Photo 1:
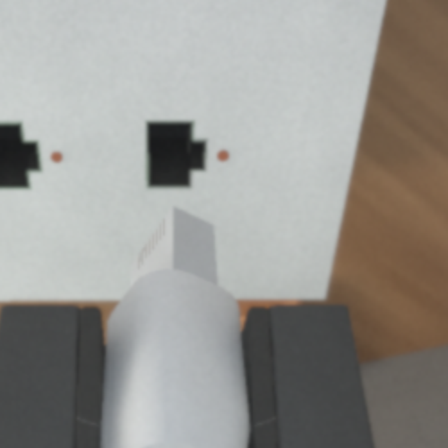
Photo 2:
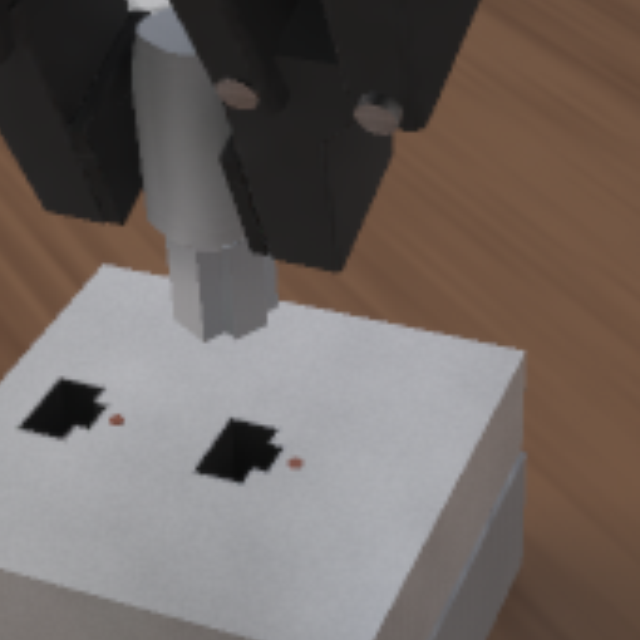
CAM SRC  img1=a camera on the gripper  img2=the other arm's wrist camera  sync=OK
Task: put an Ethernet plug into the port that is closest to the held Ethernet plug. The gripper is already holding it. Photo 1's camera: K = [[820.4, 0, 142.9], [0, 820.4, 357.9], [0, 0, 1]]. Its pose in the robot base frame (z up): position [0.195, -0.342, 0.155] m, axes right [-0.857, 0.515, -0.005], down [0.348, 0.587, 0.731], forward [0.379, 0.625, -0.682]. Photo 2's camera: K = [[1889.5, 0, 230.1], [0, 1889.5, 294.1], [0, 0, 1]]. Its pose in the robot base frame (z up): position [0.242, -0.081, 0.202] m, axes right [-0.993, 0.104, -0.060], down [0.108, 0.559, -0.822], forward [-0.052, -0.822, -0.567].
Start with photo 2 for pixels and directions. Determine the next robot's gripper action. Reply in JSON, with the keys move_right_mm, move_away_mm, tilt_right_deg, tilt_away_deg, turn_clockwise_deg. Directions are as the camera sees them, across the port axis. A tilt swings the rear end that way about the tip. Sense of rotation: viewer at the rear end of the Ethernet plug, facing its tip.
{"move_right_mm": 0.0, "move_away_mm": -0.1, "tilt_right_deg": 1, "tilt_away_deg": 0, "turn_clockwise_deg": -30}
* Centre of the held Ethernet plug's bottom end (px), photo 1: (172, 243)
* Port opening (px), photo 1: (169, 155)
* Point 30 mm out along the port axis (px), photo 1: (173, 280)
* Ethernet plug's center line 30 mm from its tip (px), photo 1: (173, 406)
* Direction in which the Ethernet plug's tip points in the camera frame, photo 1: [0.02, -0.73, 0.68]
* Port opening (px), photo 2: (236, 450)
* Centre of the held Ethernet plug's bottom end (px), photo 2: (226, 315)
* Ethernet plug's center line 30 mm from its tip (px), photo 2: (208, 107)
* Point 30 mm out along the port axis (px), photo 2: (222, 263)
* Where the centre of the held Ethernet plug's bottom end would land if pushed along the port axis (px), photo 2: (236, 450)
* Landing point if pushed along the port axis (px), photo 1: (169, 155)
